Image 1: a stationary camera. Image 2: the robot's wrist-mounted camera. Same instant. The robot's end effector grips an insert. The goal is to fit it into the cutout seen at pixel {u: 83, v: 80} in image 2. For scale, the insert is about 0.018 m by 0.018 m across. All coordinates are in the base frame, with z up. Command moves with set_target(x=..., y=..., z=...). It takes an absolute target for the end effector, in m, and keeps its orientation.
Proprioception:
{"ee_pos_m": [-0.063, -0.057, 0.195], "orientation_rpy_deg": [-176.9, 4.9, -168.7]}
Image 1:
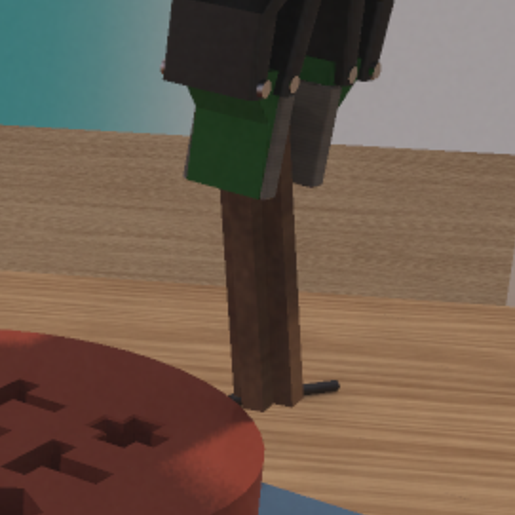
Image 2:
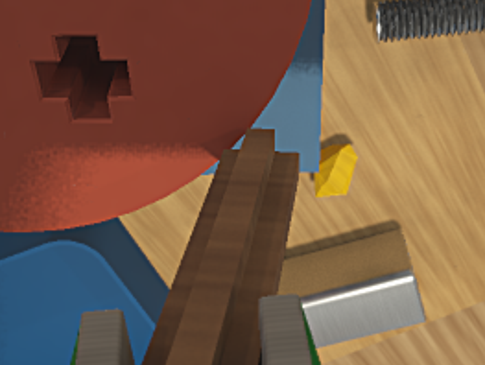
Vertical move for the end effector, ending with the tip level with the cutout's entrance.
set_target(x=-0.063, y=-0.057, z=0.191)
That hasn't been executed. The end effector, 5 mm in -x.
set_target(x=-0.068, y=-0.057, z=0.195)
